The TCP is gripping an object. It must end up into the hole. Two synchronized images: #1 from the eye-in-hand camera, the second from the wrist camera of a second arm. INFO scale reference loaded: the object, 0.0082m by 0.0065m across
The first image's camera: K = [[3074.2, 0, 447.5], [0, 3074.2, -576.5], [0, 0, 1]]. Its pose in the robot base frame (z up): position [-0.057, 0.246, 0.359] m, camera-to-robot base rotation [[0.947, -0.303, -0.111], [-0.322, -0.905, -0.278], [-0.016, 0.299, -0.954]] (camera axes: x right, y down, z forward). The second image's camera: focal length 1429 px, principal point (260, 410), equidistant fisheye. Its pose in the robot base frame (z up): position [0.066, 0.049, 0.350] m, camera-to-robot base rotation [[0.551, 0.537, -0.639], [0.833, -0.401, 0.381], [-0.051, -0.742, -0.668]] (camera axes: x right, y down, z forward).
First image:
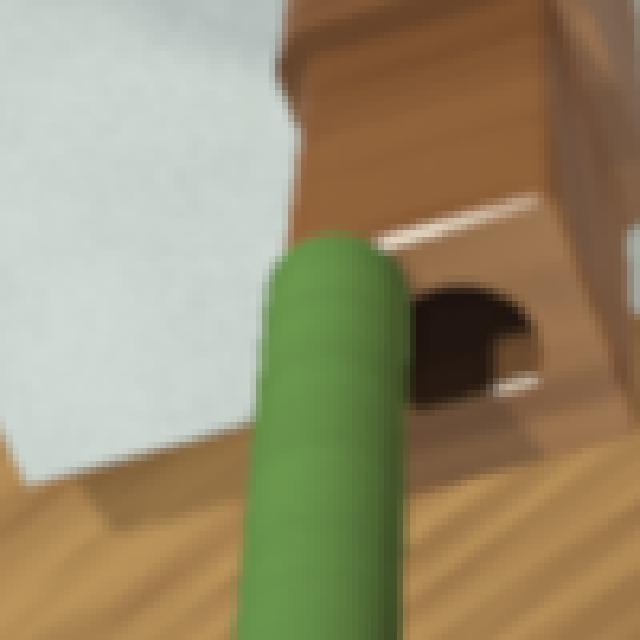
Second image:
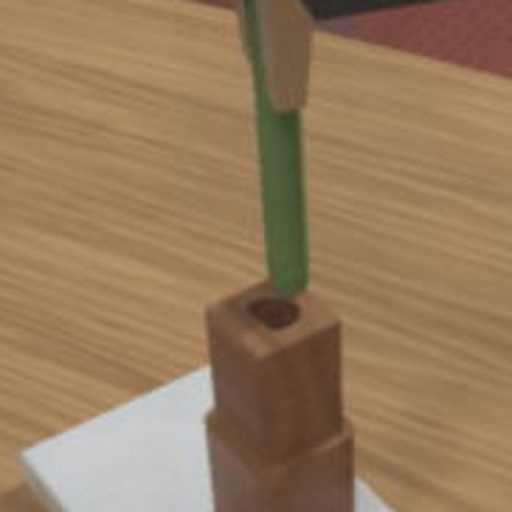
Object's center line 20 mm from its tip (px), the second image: (279, 184)
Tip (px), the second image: (286, 281)
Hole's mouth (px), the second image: (272, 312)
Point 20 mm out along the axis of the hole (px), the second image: (266, 212)
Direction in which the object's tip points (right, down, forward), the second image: [0.06, 0.73, 0.68]
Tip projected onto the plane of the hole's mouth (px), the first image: (337, 288)
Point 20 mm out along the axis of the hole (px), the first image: (456, 583)

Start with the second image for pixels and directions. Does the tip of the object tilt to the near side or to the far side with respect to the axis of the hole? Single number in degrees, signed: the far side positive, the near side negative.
1.2
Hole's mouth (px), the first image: (461, 355)
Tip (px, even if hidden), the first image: (337, 291)

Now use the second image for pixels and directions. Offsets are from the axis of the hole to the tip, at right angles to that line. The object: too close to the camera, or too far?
Too far

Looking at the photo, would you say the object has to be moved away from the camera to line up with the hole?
No
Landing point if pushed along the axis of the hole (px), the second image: (286, 282)

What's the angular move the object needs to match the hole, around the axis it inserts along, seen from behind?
18.1 degrees counterclockwise

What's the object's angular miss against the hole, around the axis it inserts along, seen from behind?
18.1 degrees clockwise

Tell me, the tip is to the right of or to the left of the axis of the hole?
Right

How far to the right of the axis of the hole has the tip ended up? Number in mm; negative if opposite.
2.6

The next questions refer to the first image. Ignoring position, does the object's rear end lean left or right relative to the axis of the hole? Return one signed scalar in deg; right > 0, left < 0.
1.1

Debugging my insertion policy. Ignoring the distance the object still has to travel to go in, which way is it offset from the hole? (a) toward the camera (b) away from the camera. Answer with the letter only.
a

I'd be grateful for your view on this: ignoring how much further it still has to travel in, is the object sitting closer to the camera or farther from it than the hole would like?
closer
